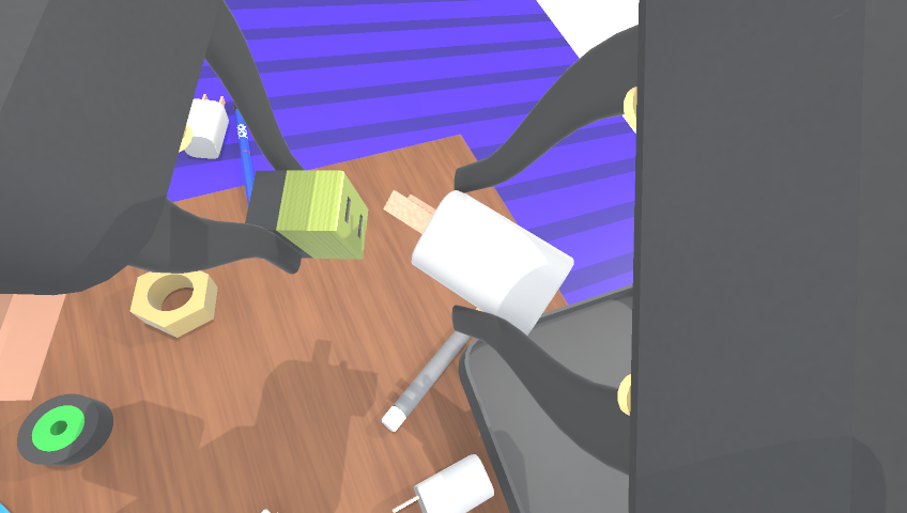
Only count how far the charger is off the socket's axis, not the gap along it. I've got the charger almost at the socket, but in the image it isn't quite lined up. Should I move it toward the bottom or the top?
bottom
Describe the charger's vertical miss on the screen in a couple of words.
Too far up
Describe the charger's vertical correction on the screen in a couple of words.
Move it down
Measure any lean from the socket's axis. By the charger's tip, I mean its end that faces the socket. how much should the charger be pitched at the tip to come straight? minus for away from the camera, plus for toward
+13°
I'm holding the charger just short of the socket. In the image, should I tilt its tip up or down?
Down
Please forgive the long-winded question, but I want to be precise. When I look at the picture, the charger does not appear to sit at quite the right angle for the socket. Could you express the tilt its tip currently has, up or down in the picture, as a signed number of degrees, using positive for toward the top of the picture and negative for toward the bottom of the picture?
+30°
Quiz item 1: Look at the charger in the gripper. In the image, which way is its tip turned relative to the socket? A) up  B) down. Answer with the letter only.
A
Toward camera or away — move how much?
2 mm toward the camera.
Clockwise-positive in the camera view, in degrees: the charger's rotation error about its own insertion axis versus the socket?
-24°
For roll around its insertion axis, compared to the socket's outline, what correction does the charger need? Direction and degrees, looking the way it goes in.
Clockwise 24°
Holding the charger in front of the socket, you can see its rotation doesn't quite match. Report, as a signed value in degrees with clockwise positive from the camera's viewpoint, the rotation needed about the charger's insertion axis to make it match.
+24 degrees
